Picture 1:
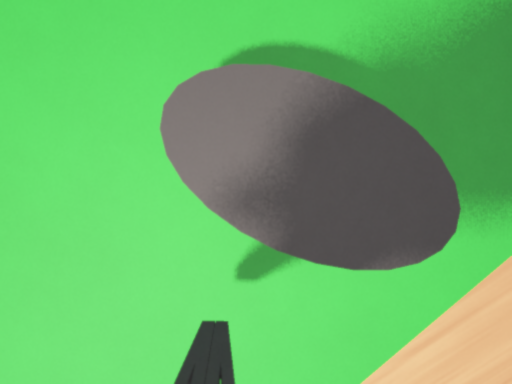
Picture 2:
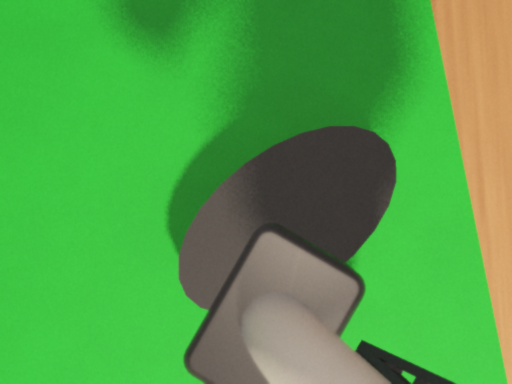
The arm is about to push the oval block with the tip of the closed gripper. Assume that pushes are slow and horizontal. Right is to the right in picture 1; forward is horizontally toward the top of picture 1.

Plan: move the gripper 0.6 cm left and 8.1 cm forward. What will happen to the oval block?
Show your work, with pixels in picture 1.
The push goes from [215, 327] to [195, 82].
In picture 1, it goes mostly up.
The center of mass is at [305, 170]. Projected to the push's height, it's at [309, 169].
The push's line passes left of the center of mass.
Pushing up, left of the center of mass, turns it clockwise.
Answer: It slides, and turns clockwise by about 30° (seen from above).

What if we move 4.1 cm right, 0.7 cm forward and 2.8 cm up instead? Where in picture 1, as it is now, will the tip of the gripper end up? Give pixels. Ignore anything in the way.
[369, 347]
